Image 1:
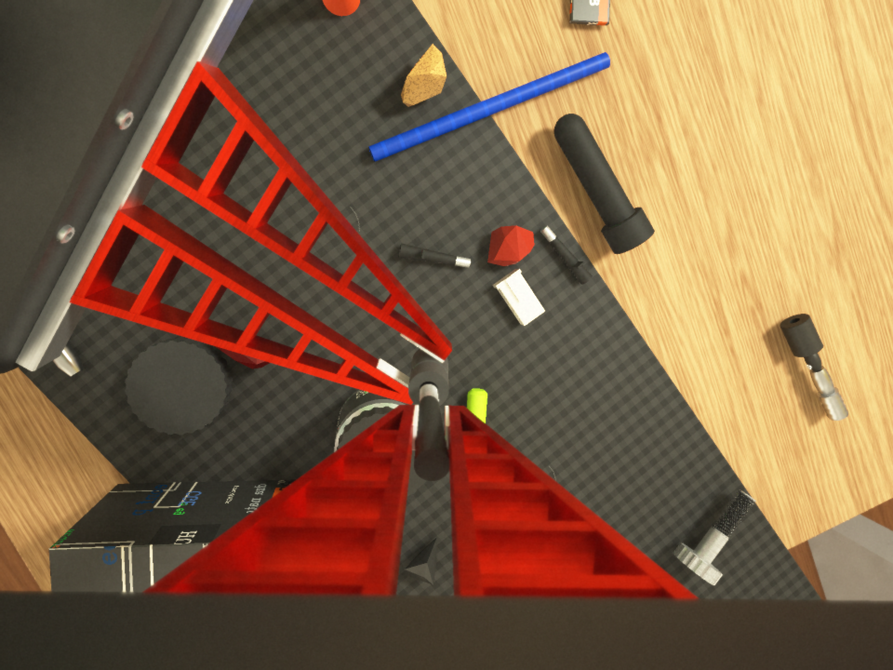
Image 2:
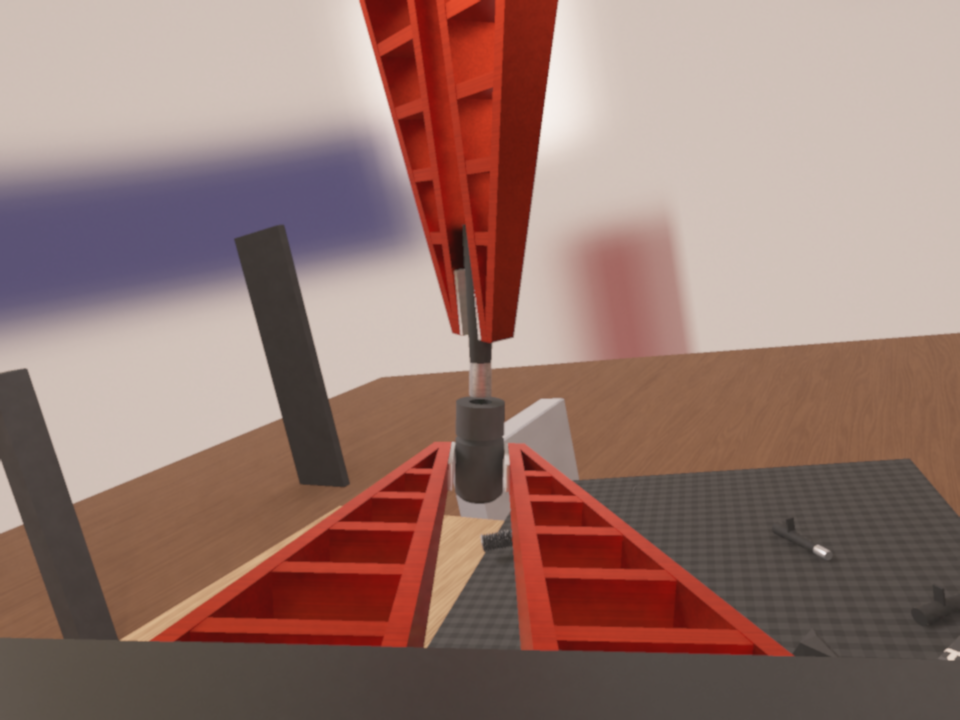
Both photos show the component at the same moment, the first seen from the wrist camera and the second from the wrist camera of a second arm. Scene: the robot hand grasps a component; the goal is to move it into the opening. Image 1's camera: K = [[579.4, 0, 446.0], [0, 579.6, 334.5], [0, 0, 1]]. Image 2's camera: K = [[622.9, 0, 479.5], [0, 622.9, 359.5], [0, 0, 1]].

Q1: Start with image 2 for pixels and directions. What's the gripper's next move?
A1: It's lined up and straight, so guide it straight in.
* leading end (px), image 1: (428, 392)
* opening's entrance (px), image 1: (428, 390)
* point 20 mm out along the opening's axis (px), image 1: (426, 421)
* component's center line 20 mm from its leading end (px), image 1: (430, 424)
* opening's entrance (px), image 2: (480, 401)
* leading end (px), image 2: (480, 395)
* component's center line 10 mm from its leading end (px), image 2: (480, 354)
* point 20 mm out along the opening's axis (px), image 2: (482, 318)
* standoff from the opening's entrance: 1.5 mm
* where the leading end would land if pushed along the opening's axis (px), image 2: (480, 401)
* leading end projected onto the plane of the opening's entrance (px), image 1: (428, 390)
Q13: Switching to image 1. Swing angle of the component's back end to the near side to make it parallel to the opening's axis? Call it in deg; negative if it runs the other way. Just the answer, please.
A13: 0
